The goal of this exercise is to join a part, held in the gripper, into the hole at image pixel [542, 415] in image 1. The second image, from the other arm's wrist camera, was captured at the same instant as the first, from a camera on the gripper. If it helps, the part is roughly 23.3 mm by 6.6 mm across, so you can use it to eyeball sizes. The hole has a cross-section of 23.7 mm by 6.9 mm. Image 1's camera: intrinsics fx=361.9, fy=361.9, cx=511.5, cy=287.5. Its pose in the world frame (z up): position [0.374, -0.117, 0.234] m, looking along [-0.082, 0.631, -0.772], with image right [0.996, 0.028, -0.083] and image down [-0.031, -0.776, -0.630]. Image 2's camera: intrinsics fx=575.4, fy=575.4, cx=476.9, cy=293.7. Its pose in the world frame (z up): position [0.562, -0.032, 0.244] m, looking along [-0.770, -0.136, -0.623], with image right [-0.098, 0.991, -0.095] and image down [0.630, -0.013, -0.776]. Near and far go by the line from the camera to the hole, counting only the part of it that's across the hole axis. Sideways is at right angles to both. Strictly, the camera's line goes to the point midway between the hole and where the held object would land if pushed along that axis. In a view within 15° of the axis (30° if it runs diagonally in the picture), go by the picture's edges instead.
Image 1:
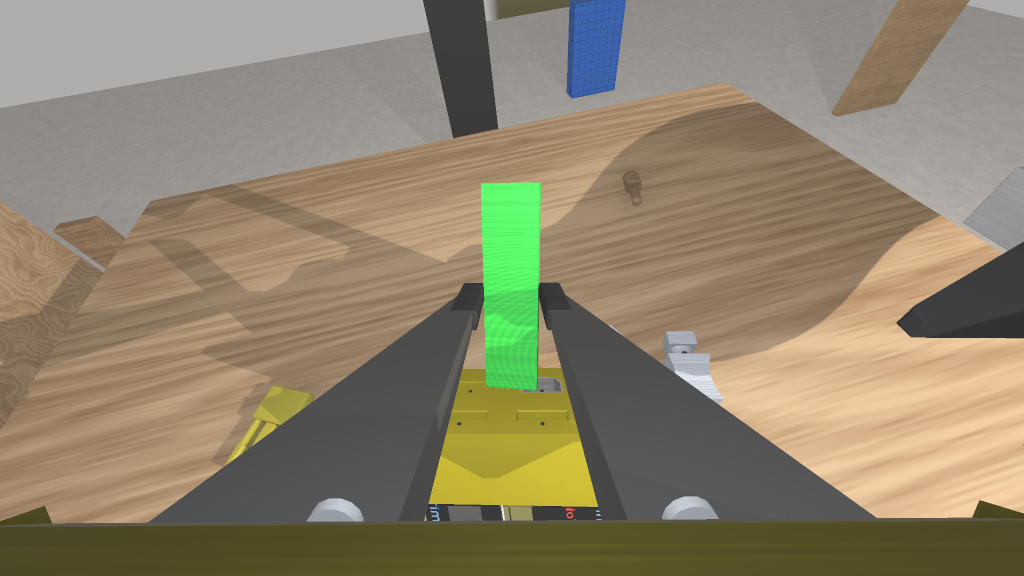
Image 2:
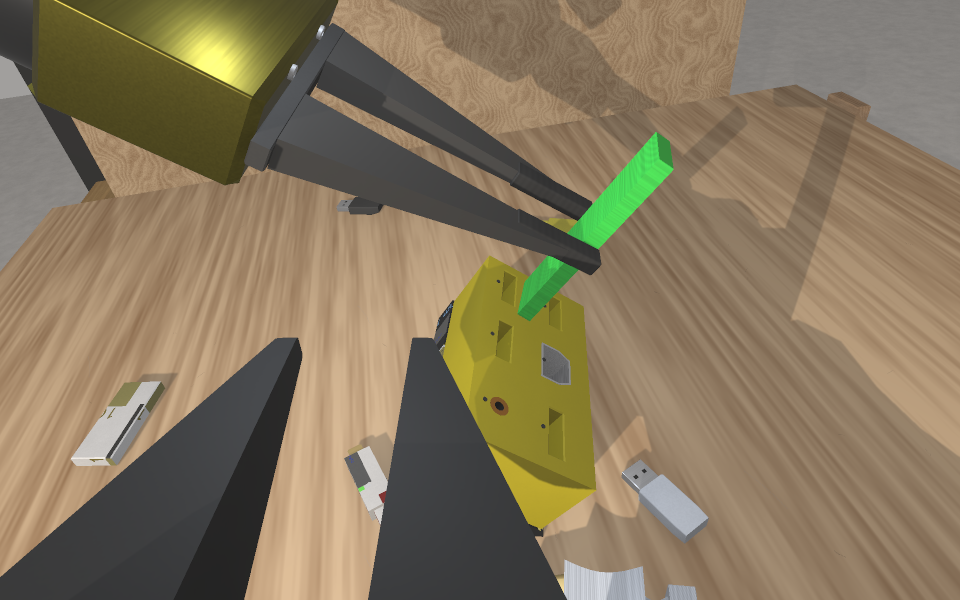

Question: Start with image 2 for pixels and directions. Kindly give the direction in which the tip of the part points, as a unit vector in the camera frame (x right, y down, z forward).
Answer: [-0.49, 0.61, 0.62]
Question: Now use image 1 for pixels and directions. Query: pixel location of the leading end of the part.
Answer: (512, 385)
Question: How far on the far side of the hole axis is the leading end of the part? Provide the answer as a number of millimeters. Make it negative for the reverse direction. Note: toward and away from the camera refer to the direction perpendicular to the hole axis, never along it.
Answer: +1.9
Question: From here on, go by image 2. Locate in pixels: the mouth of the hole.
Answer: (505, 340)
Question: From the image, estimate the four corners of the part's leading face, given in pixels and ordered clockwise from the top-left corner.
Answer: (524, 282), (535, 289), (529, 321), (517, 314)
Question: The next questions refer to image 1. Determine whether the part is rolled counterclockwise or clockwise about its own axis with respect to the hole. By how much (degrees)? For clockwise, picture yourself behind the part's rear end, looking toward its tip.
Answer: 5° clockwise
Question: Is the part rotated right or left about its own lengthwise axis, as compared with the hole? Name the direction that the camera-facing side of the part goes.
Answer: Left
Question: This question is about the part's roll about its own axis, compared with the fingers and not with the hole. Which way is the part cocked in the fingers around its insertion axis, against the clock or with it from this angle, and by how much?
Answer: With the clock, 9°
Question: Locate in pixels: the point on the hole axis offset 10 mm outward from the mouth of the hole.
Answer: (541, 396)
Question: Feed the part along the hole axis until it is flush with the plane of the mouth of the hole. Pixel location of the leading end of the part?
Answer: (513, 413)
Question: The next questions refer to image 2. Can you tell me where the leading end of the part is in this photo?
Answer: (526, 301)
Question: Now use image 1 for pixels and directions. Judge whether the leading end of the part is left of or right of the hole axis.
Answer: Left
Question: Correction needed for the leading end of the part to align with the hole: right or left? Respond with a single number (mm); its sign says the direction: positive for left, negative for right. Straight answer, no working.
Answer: -13.4
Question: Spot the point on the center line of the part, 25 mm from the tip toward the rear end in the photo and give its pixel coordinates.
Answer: (512, 335)
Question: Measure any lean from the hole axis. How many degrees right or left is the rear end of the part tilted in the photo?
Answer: 3° right.
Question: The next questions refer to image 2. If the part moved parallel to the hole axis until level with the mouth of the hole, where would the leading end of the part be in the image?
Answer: (509, 321)
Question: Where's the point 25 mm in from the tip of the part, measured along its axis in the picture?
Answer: (558, 266)
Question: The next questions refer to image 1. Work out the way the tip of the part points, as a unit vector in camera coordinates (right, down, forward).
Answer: [0.01, 0.96, 0.26]
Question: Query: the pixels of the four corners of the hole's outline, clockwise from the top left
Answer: (517, 410), (567, 410), (568, 419), (516, 419)
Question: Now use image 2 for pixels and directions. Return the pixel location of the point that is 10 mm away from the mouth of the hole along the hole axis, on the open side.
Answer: (517, 326)
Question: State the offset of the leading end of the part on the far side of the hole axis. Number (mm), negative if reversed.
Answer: +12.8
